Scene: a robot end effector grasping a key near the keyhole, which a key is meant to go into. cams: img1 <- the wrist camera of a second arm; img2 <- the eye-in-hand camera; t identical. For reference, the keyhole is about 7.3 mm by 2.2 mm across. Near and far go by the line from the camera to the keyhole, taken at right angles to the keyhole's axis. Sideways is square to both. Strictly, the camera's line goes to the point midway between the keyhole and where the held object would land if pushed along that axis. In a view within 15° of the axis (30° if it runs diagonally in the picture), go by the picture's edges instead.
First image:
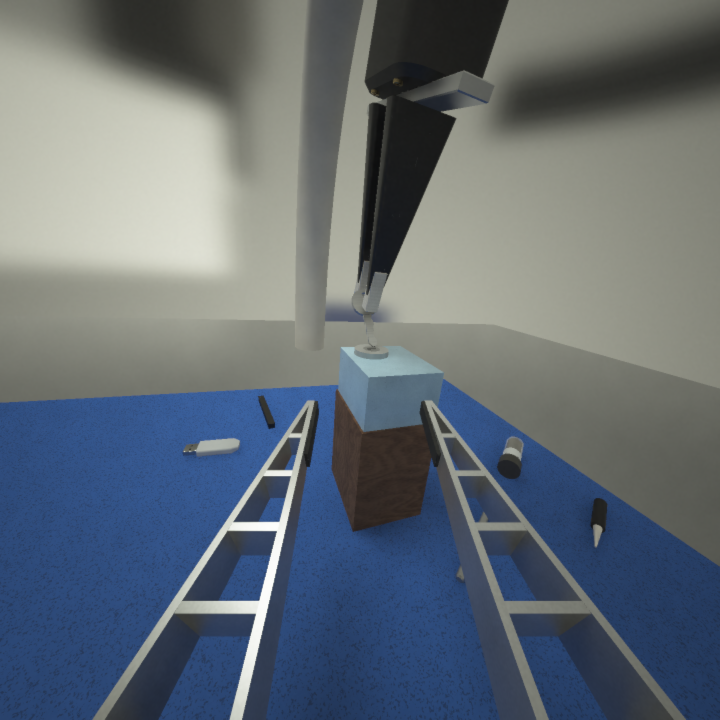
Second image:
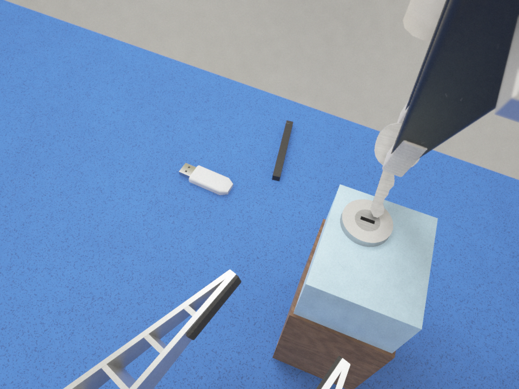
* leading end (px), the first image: (373, 346)
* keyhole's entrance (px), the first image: (371, 348)
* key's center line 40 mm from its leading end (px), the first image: (364, 299)
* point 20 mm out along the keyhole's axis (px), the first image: (374, 322)
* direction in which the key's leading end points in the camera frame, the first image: [0.18, 0.96, -0.21]
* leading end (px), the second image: (375, 216)
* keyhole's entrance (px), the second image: (367, 220)
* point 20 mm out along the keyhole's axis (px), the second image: (380, 197)
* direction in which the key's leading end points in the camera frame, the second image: [-0.20, 0.92, 0.34]
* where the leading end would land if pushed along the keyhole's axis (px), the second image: (375, 217)
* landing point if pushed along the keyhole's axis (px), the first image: (373, 347)
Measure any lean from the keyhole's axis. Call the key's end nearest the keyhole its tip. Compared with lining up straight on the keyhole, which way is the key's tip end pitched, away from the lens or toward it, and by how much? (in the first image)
Toward the lens, 30°
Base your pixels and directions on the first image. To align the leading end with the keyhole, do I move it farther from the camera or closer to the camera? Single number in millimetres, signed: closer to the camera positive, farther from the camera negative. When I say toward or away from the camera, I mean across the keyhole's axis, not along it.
4.3
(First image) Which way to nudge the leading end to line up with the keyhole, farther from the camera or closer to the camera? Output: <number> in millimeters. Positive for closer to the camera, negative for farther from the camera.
4.3
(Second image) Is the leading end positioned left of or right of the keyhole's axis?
right
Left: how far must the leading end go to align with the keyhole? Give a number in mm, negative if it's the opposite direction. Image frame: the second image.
2.5
